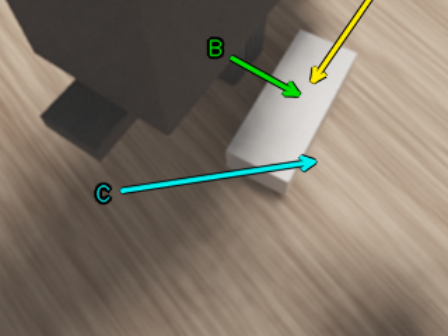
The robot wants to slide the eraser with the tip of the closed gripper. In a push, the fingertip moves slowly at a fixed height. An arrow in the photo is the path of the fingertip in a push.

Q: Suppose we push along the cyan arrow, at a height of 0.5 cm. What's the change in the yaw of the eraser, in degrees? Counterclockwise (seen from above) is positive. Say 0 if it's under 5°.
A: 40

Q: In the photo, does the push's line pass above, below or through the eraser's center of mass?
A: Below it

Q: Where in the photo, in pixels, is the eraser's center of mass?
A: (293, 108)

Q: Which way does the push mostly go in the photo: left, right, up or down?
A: right

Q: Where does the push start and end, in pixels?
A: From (122, 190) to (313, 161)
